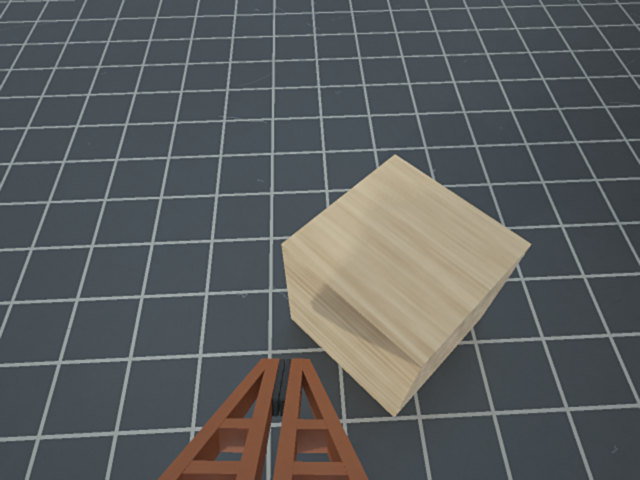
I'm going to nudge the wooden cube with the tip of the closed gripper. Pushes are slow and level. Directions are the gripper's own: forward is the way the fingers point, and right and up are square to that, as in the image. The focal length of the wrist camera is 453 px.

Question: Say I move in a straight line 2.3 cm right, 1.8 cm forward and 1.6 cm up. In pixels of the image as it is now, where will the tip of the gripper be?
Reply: (368, 288)

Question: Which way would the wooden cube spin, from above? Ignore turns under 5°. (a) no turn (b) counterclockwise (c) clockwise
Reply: a

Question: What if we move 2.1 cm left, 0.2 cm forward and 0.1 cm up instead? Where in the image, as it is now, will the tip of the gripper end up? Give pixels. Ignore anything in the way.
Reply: (207, 359)
